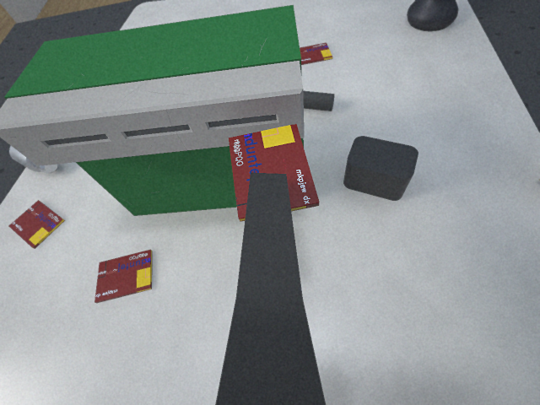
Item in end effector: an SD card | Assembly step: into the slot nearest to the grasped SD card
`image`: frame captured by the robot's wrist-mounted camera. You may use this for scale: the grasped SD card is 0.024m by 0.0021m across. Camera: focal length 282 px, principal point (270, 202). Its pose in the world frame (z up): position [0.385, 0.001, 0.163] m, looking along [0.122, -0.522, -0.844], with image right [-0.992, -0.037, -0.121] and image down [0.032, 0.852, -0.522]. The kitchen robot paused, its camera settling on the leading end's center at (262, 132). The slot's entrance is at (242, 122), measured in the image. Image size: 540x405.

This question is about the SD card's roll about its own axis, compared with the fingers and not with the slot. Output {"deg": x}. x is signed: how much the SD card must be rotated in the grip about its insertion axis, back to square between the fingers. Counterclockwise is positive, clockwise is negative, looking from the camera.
{"deg": -12.1}
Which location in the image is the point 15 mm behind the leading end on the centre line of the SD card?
(269, 166)
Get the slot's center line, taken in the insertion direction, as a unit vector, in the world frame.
[0.06, -1.00, 0.00]
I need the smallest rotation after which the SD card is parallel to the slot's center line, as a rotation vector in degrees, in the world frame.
[3, 0, -8]
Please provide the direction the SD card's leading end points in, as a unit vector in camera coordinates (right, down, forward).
[-0.16, -0.85, 0.49]
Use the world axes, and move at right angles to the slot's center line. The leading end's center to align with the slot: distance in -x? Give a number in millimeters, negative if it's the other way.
-7.1
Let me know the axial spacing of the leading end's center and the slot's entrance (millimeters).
4.5 mm
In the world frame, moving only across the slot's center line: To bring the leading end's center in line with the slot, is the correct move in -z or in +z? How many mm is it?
+z, 1.5 mm
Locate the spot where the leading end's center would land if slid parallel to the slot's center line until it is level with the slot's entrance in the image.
(262, 123)
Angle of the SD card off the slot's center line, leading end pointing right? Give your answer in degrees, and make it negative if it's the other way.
-8.0
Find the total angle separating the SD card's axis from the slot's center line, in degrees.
8.2°
